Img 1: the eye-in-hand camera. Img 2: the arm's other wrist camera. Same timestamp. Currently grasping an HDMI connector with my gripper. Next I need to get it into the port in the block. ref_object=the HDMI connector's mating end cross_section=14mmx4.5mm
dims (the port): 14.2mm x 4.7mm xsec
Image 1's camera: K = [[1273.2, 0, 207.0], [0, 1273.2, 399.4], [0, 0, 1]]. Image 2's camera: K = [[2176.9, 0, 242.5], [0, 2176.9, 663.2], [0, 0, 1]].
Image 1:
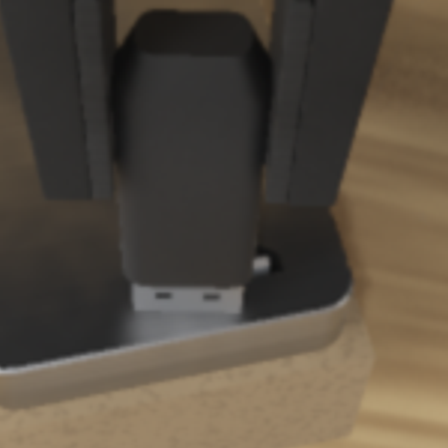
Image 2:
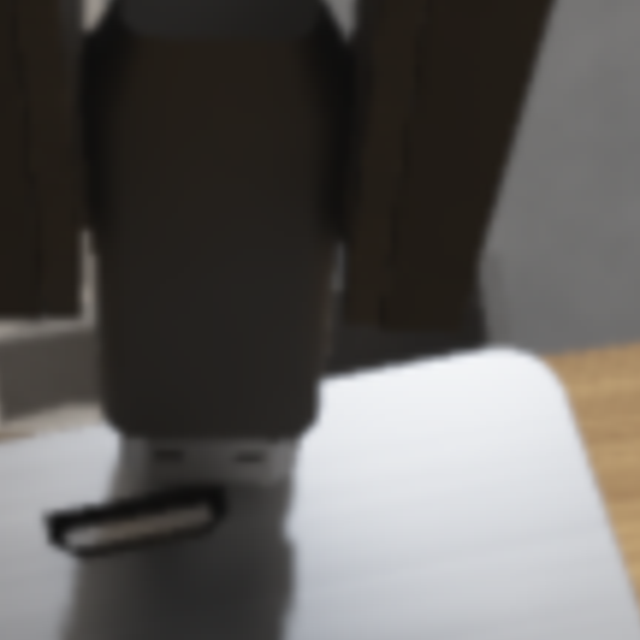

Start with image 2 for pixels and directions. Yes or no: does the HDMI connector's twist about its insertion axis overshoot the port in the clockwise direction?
Yes

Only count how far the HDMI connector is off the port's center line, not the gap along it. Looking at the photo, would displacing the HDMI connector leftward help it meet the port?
Yes

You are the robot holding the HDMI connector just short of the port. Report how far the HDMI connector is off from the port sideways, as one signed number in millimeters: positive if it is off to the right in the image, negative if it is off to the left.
+6 mm

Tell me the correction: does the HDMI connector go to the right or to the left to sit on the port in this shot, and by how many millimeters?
To the left, 6 millimeters

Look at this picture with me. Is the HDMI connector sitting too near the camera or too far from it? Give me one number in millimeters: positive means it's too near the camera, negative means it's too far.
-5 mm

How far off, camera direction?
5 mm too far from the camera.
